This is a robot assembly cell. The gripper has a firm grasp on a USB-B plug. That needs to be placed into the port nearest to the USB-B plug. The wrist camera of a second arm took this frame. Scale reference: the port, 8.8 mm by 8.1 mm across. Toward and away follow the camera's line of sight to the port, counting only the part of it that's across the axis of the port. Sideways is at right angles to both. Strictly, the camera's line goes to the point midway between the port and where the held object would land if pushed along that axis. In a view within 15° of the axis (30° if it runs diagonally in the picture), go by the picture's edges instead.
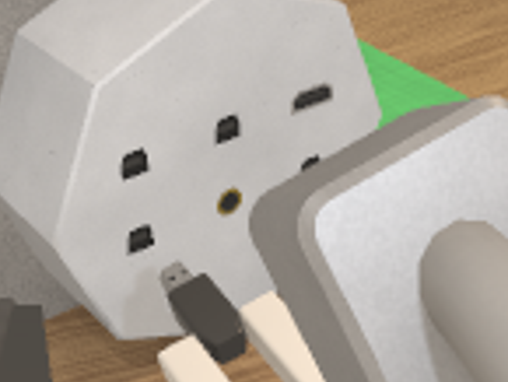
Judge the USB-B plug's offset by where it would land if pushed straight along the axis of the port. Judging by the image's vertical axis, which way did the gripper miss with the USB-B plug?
Down
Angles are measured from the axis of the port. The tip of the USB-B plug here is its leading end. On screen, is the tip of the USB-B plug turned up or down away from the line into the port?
up
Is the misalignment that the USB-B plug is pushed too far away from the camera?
Yes
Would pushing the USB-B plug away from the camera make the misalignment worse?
Yes
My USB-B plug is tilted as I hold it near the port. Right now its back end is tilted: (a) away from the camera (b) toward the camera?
b
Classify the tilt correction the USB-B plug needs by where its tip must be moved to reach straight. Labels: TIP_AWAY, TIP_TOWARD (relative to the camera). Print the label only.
TIP_TOWARD
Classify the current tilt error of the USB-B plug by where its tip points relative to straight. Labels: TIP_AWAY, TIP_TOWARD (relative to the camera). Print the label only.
TIP_AWAY
